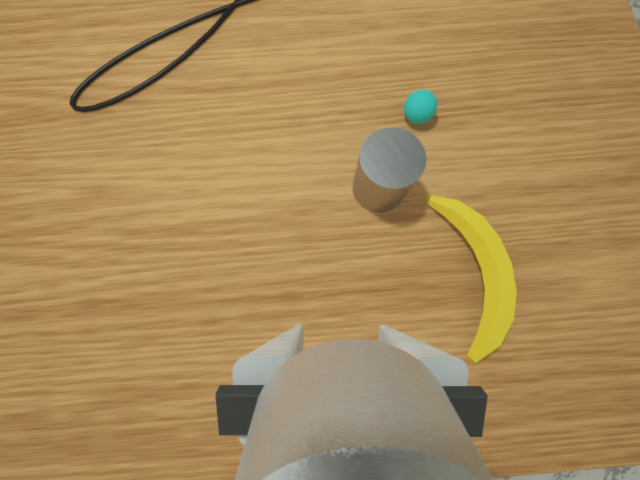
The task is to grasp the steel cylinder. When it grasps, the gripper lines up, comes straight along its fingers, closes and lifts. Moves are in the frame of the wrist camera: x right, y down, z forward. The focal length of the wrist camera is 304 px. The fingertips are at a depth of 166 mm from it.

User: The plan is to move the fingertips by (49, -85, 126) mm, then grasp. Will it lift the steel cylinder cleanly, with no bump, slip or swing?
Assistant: No

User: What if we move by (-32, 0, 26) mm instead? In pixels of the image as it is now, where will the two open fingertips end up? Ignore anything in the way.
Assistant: (255, 321) and (320, 321)

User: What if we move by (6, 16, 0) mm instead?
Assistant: (315, 362) and (390, 362)
